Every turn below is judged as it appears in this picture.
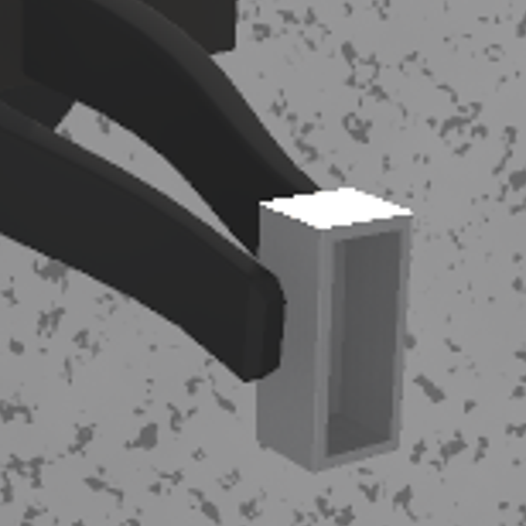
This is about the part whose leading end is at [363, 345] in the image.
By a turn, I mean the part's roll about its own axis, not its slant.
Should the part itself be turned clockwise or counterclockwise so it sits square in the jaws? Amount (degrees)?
4° counterclockwise
